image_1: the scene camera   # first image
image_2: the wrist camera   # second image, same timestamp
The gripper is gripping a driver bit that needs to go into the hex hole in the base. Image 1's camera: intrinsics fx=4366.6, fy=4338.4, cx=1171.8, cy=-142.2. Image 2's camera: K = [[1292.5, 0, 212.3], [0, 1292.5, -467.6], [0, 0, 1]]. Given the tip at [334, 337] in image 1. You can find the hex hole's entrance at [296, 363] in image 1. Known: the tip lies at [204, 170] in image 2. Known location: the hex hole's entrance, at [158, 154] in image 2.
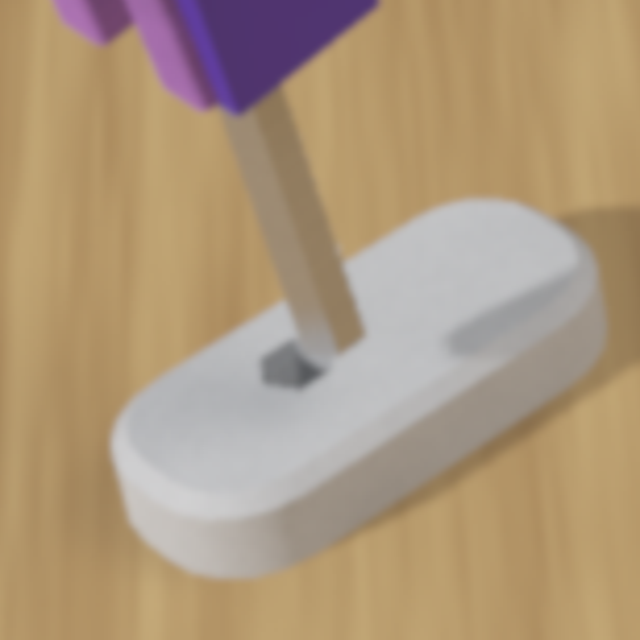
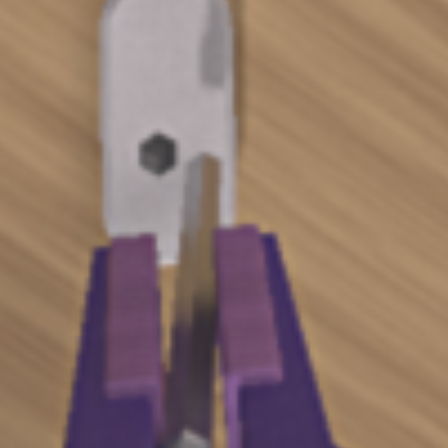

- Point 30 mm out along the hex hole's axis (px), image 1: [235, 93]
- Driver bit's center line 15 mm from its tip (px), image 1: [288, 205]
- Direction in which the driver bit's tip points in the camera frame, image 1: [0.14, 0.79, 0.59]
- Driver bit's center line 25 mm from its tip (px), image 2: [199, 256]
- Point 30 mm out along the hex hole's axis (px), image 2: [155, 237]
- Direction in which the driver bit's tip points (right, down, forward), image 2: [0.02, 0.03, 1.00]
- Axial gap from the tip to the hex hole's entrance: 7.3 mm
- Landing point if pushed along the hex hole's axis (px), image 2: [203, 152]
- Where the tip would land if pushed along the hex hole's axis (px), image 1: [348, 400]
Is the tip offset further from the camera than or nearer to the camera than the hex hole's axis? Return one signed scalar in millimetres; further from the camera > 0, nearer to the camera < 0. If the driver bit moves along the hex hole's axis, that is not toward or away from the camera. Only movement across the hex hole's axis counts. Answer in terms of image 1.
-6.3
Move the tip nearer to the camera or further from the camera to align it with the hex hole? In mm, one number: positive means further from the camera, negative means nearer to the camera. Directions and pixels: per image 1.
6.3
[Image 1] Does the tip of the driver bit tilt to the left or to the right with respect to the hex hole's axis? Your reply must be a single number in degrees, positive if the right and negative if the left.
5
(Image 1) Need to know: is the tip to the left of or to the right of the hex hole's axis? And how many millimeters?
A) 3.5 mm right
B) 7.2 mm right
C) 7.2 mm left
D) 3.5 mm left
A
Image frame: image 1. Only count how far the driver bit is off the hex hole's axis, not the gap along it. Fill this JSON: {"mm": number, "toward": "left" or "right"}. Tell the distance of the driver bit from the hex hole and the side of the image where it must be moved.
{"mm": 3.5, "toward": "left"}
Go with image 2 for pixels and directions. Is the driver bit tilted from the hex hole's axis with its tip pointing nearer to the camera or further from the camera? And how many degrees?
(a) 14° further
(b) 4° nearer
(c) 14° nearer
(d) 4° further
b
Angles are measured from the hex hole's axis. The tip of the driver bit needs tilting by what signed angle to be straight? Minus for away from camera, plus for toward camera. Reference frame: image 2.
-4°
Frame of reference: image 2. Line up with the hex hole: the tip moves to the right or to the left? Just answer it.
Left
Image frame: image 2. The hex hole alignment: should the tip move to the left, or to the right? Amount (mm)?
7.2 mm left
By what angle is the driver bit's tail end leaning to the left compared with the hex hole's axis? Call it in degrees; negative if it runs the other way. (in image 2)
3
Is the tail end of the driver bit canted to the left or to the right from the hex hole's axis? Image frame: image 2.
Left
